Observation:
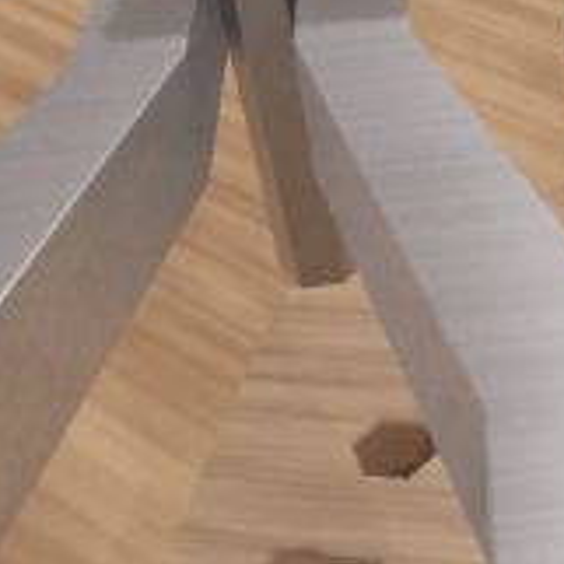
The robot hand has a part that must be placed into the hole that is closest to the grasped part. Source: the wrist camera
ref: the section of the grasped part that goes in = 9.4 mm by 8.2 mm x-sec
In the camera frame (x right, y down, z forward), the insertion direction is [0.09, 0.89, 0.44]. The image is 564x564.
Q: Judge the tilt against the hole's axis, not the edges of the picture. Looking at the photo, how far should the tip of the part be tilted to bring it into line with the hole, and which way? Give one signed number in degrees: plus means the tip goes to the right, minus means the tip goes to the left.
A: -2.9°
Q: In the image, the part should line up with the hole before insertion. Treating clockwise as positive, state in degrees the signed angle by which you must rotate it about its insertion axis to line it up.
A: +14.1°
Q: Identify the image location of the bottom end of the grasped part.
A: (326, 265)
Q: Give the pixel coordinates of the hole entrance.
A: (394, 446)
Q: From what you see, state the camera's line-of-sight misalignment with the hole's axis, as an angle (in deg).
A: 47.5
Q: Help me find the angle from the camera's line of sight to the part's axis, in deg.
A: 53.9
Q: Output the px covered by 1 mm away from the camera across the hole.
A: 6.4
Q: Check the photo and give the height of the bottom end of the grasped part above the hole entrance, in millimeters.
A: 26.2
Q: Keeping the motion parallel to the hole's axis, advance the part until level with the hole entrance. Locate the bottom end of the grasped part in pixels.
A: (356, 456)
